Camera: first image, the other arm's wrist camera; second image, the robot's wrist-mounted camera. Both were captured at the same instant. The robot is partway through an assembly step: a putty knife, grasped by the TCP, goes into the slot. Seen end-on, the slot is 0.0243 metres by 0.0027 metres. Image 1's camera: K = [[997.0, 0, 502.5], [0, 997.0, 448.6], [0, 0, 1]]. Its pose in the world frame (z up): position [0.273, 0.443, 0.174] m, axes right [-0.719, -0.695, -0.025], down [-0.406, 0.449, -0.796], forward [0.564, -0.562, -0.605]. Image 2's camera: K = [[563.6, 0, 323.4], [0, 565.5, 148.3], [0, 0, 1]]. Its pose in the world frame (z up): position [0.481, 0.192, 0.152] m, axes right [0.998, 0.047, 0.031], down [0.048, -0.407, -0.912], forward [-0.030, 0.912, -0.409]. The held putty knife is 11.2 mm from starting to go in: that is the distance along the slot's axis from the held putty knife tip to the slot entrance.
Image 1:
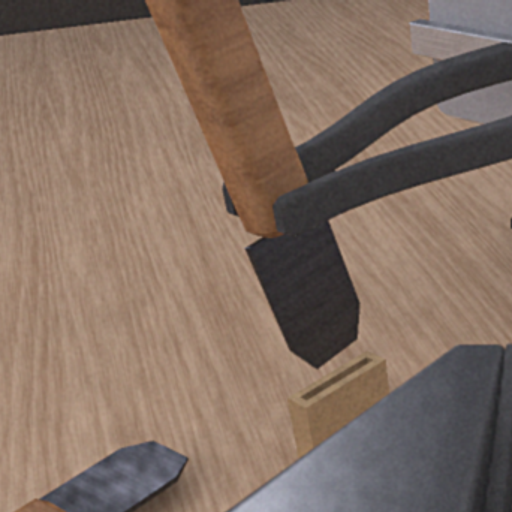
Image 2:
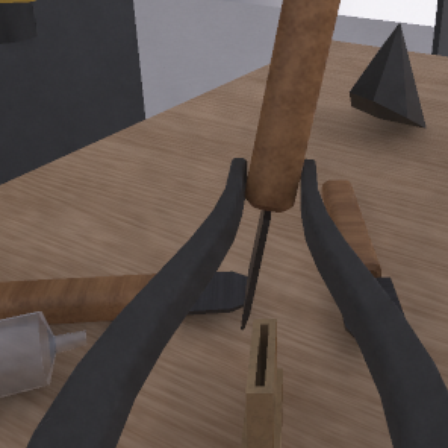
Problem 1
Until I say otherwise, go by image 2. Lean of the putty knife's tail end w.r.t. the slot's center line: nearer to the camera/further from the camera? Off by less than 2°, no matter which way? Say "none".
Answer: further

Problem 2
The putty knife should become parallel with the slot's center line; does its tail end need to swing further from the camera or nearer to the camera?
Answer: nearer

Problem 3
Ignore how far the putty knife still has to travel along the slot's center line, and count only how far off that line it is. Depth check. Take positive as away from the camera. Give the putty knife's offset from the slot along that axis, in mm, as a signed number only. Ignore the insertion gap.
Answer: +3.9

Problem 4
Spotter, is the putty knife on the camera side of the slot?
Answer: No
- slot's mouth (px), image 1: (337, 378)
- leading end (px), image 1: (336, 353)
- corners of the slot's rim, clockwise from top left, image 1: (299, 397), (366, 356), (373, 360), (306, 400)
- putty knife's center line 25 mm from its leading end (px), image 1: (300, 265)
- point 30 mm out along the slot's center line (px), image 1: (322, 275)
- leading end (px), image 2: (244, 314)
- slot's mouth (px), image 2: (262, 353)
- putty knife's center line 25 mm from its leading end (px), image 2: (260, 236)
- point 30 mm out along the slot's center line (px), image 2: (261, 267)
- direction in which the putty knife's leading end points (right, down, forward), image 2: [-0.22, 0.93, 0.28]
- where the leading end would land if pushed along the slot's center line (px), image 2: (245, 344)
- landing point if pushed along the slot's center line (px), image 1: (342, 390)

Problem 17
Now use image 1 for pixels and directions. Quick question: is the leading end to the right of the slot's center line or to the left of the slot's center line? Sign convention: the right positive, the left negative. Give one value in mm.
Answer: 0.7
